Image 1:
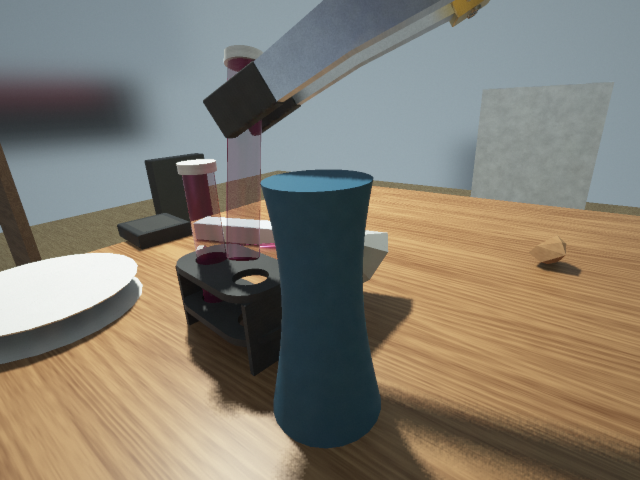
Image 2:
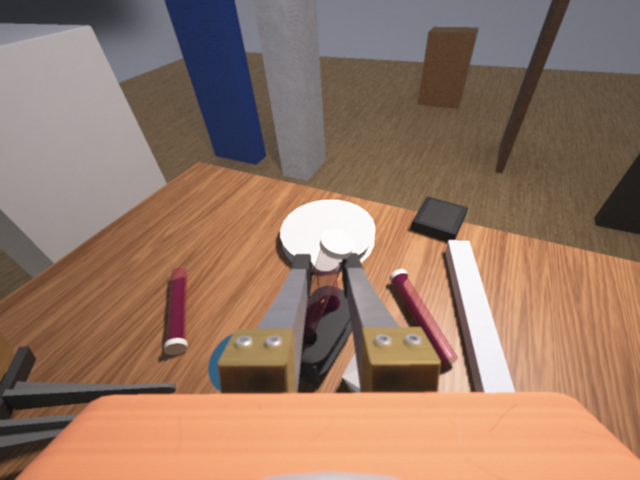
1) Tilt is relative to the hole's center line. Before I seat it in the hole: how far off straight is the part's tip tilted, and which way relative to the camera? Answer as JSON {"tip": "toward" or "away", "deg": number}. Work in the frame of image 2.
{"tip": "away", "deg": 4.0}
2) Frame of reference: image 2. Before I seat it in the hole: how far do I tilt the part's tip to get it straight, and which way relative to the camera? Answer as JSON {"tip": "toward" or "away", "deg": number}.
{"tip": "toward", "deg": 4.0}
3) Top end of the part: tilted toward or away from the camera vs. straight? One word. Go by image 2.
toward
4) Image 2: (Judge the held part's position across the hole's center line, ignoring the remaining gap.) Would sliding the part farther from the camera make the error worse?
Yes
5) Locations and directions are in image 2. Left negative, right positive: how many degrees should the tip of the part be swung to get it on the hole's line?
16.1°
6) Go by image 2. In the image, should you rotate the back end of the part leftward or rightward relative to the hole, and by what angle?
Leftward, 16.1°
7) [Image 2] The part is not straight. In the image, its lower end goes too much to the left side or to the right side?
left
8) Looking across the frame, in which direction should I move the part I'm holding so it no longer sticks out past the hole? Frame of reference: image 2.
To the left.
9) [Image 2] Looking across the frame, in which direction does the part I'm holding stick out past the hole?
To the right.
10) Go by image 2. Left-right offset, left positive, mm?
-1.2 mm
